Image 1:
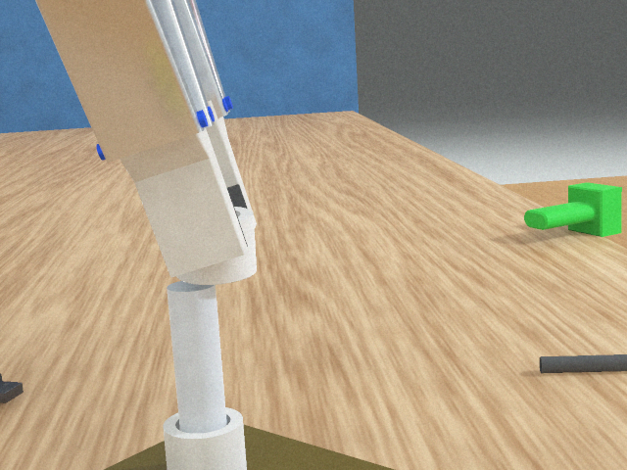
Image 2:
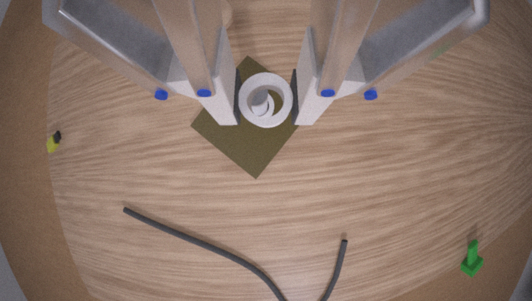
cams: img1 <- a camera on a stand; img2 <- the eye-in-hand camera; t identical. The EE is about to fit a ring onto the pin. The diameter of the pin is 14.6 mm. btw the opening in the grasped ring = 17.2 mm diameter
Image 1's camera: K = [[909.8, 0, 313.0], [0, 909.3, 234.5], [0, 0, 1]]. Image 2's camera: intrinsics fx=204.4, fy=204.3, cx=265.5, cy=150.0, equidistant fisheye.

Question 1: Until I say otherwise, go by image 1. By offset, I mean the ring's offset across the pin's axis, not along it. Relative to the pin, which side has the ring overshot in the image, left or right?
Right

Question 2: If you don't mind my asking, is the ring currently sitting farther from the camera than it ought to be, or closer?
farther

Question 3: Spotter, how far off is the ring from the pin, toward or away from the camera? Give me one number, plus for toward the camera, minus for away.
-5.7 mm

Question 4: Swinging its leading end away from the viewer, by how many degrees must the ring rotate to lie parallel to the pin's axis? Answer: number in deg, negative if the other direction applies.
-3

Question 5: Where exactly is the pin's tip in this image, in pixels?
(191, 285)

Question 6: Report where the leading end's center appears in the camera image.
(216, 272)

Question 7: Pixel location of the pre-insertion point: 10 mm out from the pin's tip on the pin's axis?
(188, 253)

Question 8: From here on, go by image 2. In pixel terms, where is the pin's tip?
(254, 92)

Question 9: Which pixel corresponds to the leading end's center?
(267, 104)

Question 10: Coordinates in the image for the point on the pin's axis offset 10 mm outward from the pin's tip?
(253, 88)

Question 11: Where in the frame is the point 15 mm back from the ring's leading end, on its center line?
(265, 99)

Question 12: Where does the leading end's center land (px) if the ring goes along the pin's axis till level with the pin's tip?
(267, 105)

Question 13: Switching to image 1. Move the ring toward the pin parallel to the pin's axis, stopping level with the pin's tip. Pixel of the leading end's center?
(217, 278)
